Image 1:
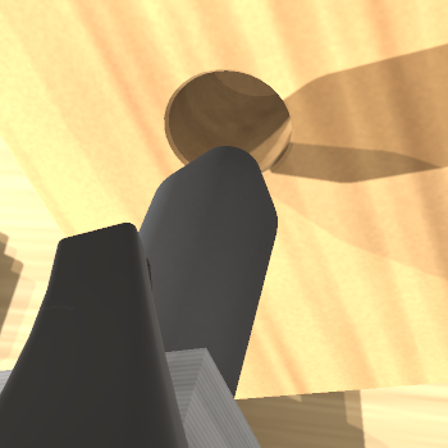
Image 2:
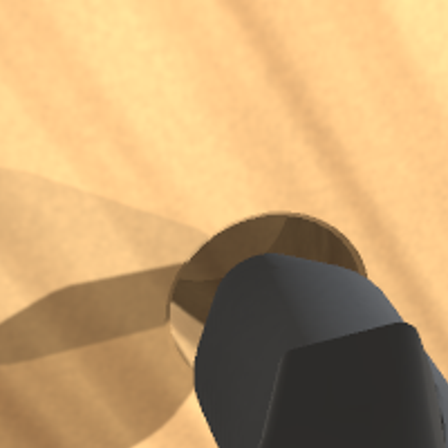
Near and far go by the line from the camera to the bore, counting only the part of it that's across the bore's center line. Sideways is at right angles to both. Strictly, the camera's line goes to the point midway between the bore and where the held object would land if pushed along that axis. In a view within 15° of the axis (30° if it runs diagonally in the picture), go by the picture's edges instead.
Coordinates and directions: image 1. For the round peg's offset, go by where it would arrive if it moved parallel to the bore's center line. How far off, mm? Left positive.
-1.9 mm

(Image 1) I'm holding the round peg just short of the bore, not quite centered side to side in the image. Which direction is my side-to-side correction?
Leftward.

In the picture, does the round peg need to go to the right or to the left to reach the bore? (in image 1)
It needs to go to the left.

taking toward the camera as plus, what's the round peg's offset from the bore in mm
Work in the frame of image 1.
-3.0 mm
